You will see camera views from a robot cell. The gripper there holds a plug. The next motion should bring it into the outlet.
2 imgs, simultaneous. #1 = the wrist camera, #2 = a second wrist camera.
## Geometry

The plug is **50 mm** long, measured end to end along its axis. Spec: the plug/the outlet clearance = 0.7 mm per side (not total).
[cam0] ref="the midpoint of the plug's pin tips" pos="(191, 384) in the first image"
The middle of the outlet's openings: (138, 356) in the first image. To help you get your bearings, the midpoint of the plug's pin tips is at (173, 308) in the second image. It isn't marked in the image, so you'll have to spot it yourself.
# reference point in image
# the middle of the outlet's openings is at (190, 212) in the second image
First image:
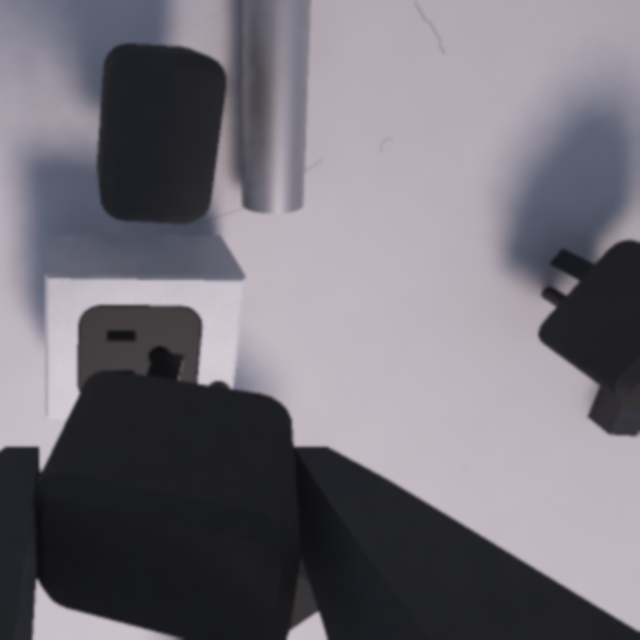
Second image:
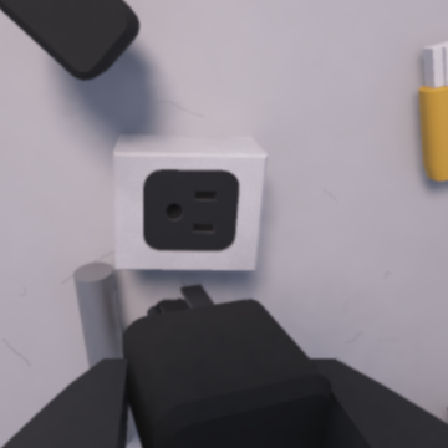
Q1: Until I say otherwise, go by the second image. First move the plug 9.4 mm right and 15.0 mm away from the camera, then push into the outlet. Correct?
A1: No. That move goes the wrong way. Swing the plug's rear end 16 degrees left and 3 degrees toward the camera, pivoting on its tip. Shift the plug 9.4 mm right and 15.0 mm toward the camera. Then slide it straight in.
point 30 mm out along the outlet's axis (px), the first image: (150, 425)
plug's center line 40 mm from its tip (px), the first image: (163, 526)
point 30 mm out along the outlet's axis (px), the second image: (197, 248)
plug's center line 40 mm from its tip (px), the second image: (230, 412)
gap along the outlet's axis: 37.1 mm
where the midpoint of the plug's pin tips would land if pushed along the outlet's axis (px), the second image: (169, 252)
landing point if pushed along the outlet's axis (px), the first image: (168, 304)

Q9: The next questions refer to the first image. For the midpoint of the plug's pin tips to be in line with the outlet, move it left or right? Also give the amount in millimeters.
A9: left, 11.0 mm

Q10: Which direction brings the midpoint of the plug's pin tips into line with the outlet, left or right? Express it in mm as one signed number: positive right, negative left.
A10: -11.0
